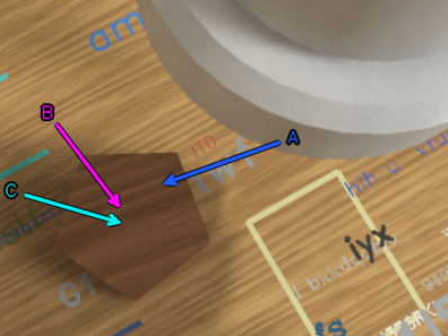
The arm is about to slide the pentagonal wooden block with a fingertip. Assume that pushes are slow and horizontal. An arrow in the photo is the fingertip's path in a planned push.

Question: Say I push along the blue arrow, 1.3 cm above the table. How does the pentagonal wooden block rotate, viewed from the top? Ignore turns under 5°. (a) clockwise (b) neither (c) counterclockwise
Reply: c
